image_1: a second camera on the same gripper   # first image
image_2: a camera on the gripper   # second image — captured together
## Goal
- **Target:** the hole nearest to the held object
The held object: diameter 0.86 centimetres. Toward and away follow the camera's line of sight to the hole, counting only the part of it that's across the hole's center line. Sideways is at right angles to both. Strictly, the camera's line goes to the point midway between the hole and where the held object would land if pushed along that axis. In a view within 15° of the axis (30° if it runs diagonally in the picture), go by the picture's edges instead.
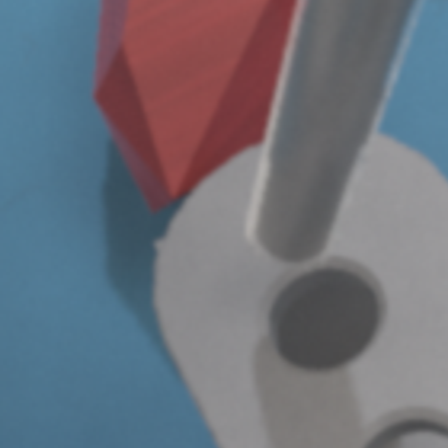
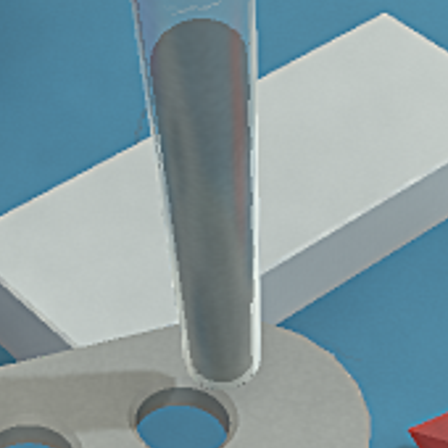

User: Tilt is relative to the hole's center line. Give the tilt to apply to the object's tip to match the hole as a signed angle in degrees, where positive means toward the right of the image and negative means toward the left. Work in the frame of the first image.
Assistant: +16.9°

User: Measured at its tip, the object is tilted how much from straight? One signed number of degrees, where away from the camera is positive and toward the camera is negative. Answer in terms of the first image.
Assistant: +13.8°

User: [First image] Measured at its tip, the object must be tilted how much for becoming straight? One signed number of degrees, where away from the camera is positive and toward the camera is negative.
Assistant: -13.8°

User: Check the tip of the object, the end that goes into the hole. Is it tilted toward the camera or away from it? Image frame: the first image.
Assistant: Away from it

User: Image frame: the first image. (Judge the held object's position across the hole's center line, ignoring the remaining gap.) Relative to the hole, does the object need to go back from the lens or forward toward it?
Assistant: Forward toward the lens, 3.7 mm.

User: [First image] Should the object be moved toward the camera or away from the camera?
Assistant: toward the camera
